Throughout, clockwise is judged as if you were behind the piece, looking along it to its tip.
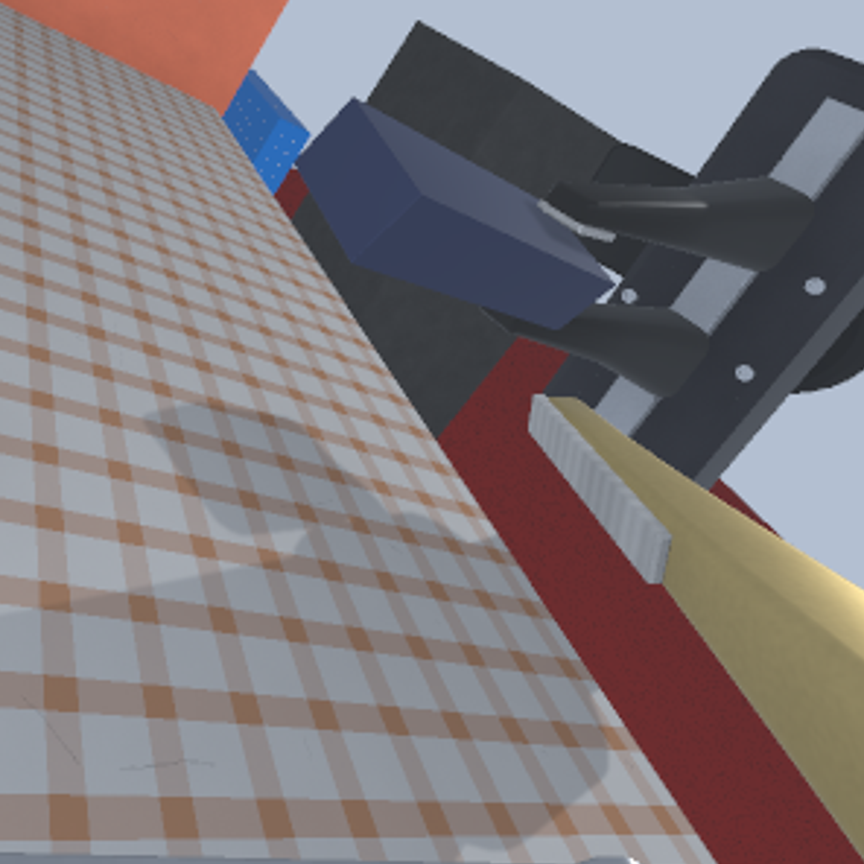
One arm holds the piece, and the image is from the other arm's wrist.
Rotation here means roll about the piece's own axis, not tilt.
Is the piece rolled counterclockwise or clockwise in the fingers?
Counterclockwise
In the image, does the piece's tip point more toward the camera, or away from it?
Toward
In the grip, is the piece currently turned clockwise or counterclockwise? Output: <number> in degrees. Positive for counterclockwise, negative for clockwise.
15
